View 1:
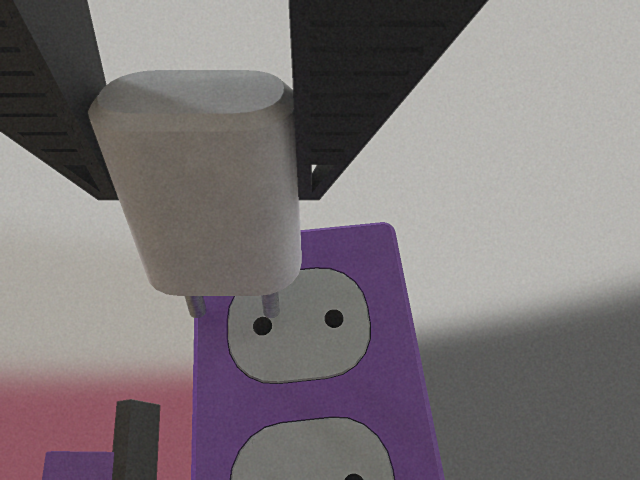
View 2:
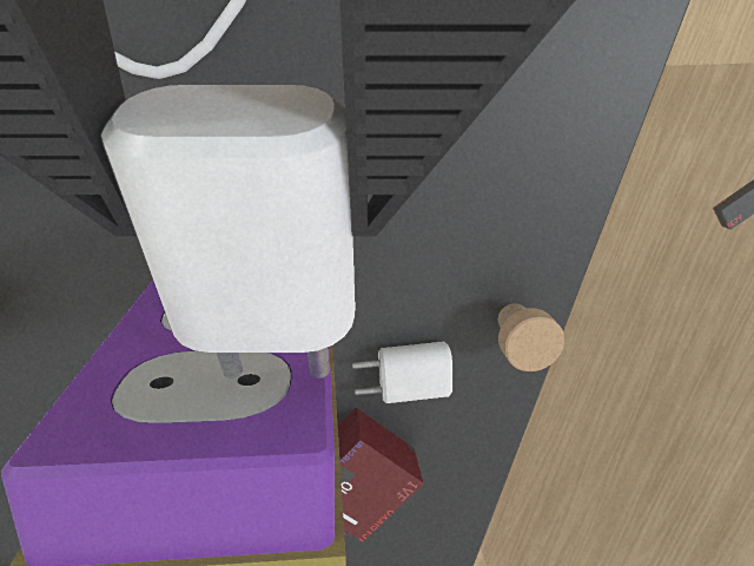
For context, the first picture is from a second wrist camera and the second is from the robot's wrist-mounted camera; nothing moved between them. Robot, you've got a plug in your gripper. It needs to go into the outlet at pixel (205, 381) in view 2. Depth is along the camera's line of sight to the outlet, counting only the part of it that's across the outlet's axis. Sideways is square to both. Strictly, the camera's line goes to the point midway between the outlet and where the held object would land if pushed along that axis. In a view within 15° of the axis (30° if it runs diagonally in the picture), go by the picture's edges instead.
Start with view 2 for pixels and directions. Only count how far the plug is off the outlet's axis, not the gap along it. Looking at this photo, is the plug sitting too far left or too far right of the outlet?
It's sitting too far right.

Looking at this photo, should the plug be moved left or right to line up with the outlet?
It should be moved left.

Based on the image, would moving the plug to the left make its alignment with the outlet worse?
No

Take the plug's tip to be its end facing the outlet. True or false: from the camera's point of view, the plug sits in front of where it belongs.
True

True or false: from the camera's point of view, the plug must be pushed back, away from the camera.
True

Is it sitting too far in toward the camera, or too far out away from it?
Too far in toward the camera

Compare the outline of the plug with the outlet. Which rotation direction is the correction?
Counterclockwise

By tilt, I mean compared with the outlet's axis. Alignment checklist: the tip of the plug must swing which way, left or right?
left

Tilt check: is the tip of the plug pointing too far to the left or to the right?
right

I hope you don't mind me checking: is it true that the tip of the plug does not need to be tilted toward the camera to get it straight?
No
